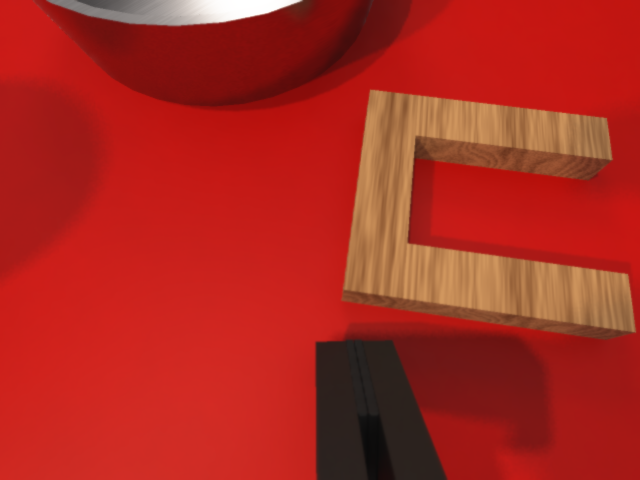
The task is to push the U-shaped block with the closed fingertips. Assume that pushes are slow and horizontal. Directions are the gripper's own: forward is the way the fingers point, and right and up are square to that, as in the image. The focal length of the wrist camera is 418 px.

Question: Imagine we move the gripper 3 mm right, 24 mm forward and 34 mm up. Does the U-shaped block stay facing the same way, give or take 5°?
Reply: No.
